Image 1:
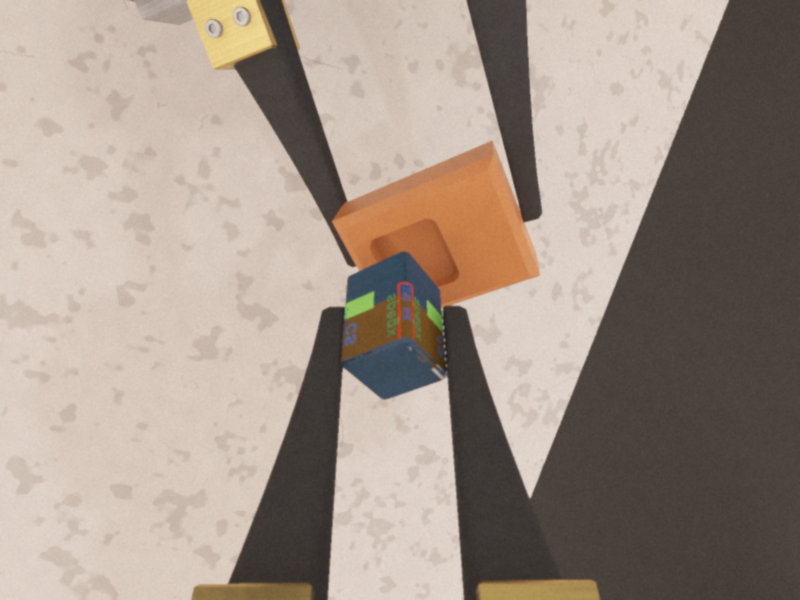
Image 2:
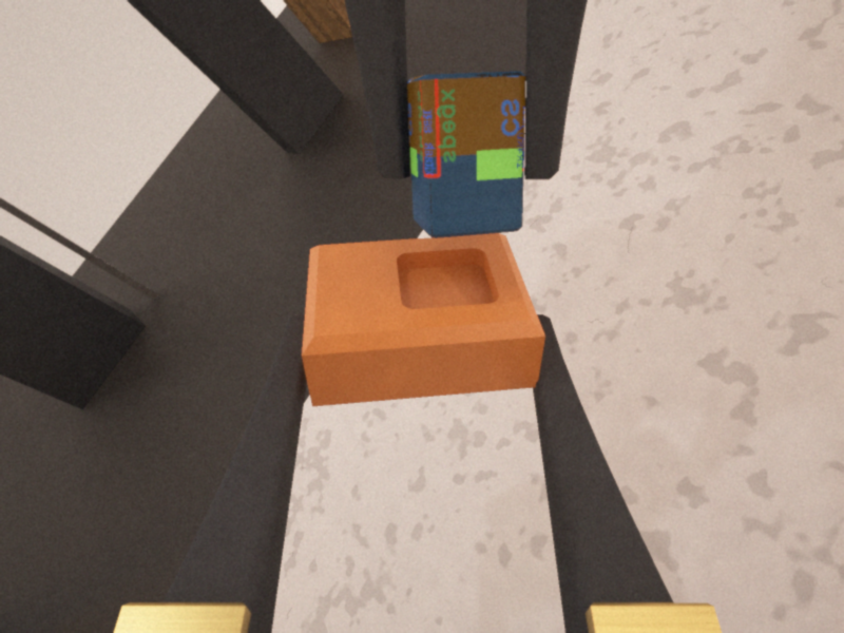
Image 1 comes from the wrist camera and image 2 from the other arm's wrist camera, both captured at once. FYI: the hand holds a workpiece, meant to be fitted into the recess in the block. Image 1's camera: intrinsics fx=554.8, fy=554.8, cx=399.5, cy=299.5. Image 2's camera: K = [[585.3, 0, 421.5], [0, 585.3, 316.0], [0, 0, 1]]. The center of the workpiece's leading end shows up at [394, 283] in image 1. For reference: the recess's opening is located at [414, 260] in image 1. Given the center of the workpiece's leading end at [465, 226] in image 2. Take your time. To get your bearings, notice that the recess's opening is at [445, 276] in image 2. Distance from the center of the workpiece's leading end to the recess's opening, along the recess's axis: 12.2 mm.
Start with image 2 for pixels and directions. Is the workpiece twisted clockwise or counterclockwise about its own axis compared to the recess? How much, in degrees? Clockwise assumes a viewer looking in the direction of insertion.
5.2 degrees counterclockwise
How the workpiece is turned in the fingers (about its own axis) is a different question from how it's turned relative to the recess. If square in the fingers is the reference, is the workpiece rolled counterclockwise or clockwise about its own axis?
Counterclockwise
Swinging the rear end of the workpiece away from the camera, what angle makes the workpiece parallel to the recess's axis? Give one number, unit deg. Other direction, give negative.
-19.5
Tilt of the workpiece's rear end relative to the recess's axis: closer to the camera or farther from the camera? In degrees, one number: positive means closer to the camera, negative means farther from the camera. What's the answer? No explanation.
-19.5
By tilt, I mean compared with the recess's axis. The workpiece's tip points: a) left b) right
b
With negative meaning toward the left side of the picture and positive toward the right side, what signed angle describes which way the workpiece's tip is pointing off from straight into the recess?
+2.6°
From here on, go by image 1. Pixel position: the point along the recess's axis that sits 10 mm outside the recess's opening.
[410, 278]
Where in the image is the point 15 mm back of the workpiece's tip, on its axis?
[394, 331]
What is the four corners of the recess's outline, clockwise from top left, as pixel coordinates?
[366, 241], [433, 215], [462, 278], [397, 301]
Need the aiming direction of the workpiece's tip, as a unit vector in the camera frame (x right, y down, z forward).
[-0.01, -0.74, 0.67]
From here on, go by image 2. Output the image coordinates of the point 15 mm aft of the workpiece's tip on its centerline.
[464, 142]
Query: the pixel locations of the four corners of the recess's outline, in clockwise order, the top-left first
[395, 253], [483, 247], [501, 302], [402, 310]
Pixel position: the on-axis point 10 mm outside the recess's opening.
[446, 234]
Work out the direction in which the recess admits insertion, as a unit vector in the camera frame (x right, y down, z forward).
[0.02, 0.76, 0.65]
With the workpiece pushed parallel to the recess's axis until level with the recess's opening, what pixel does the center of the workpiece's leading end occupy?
[463, 278]
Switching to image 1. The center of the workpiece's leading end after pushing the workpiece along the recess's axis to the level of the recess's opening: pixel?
[401, 261]
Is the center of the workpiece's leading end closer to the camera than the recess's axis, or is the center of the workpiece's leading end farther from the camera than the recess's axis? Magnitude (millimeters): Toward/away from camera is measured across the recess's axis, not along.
1.3 mm farther
